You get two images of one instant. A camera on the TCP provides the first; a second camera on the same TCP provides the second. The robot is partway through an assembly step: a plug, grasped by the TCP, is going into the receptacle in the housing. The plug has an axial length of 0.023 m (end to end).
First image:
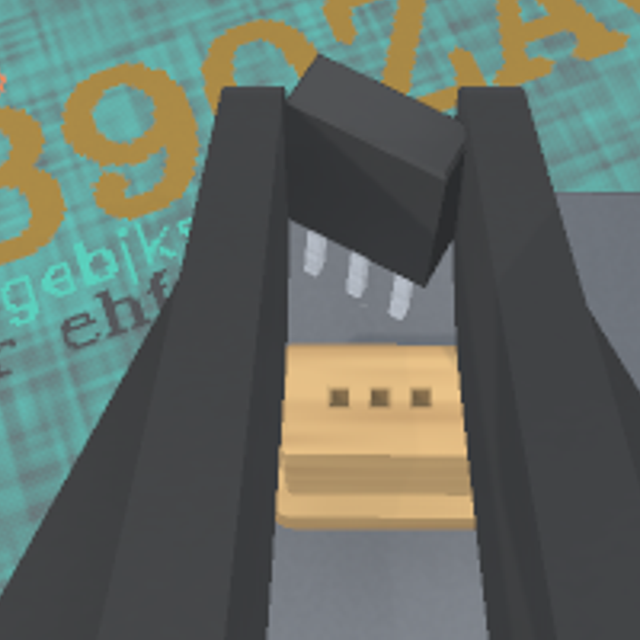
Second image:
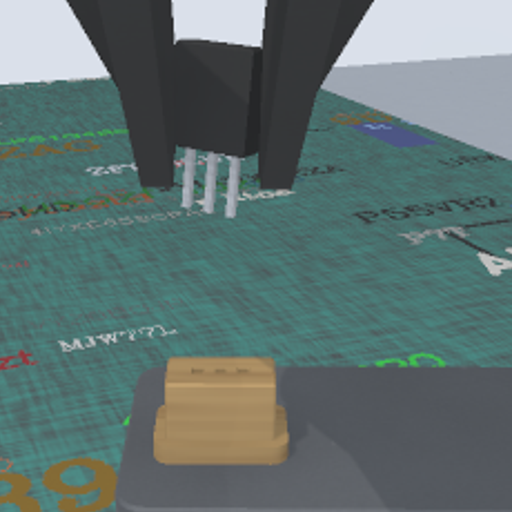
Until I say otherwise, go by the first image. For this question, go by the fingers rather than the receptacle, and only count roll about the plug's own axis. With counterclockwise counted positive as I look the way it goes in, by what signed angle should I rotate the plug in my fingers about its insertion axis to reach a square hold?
28°

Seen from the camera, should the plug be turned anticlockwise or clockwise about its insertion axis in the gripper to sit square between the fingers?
Anticlockwise

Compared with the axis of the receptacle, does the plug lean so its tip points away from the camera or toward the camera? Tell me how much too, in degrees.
Toward, 3°

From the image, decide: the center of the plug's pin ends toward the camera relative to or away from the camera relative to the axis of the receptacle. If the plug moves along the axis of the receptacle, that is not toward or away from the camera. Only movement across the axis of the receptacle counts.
Toward

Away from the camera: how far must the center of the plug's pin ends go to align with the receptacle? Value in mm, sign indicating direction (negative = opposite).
+2.8

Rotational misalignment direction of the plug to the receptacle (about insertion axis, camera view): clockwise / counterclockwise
clockwise

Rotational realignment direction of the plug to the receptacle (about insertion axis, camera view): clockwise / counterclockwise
counterclockwise

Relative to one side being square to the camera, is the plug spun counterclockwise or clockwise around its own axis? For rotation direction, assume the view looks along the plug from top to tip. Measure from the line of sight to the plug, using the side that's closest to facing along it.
Clockwise

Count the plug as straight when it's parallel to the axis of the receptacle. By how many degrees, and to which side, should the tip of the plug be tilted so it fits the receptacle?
5° to the right
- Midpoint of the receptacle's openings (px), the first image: (380, 396)
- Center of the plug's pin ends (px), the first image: (355, 289)
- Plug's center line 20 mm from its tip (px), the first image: (377, 135)
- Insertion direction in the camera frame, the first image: [0.02, 0.64, 0.77]
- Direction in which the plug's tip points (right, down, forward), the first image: [-0.07, 0.67, 0.74]
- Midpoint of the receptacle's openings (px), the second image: (220, 369)
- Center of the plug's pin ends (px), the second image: (208, 211)
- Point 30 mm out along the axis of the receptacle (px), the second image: (219, 179)
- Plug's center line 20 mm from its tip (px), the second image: (220, 64)
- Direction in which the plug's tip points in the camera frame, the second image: [-0.08, 0.92, 0.37]
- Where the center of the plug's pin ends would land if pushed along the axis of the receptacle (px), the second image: (210, 378)
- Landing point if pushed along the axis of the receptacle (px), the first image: (361, 429)

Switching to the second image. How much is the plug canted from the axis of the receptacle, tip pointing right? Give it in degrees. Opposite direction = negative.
-5

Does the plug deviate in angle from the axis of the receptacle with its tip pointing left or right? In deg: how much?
Left, 5°

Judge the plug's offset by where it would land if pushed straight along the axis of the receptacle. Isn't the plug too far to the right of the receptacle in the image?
No

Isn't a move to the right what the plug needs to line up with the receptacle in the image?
Yes
